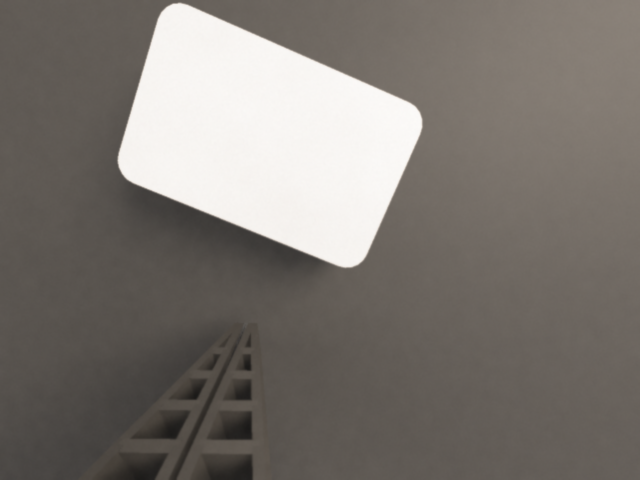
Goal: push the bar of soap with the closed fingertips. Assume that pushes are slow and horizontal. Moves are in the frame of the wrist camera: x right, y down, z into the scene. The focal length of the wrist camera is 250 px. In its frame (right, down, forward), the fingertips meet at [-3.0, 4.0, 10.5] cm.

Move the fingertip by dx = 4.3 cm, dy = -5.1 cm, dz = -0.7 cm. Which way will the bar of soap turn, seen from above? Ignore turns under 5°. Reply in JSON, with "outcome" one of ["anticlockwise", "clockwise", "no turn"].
{"outcome": "anticlockwise"}

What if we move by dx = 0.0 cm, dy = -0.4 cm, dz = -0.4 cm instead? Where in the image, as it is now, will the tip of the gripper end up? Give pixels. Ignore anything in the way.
[245, 329]

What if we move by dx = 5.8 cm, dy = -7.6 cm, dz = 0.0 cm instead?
[387, 154]

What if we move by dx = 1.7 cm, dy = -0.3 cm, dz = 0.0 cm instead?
[288, 329]
